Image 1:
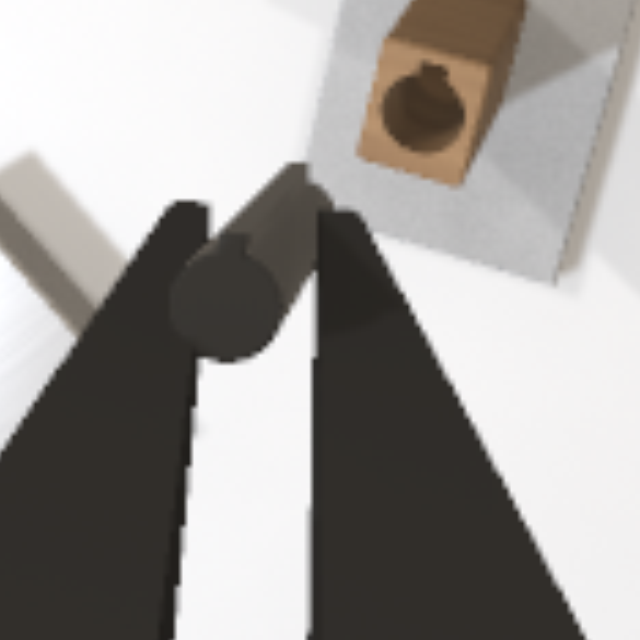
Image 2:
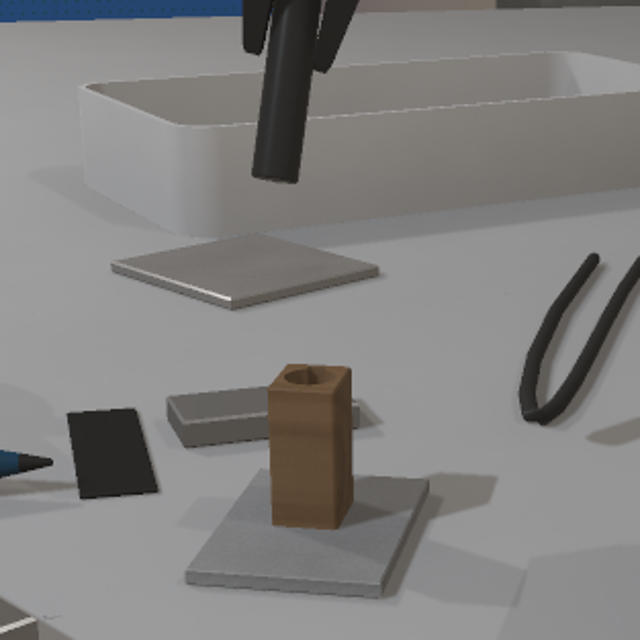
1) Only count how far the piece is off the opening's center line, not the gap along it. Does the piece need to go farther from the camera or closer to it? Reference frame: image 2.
Closer to the camera, by 2 mm.

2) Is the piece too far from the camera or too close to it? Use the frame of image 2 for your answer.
Too far from the camera, by 2 mm.

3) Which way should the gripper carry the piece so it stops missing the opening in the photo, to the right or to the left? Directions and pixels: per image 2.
It should carry it to the right.

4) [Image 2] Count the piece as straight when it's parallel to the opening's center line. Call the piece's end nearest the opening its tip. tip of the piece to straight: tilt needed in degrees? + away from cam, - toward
+16°

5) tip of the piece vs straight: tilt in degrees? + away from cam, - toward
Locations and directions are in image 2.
-16°

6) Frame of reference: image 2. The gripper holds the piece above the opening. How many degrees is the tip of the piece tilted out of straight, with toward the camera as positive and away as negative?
+16°

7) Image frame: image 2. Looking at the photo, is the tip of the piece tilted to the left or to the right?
To the left.

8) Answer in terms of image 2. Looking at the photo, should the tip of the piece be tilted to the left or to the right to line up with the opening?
To the right.

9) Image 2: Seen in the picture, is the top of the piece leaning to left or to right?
right
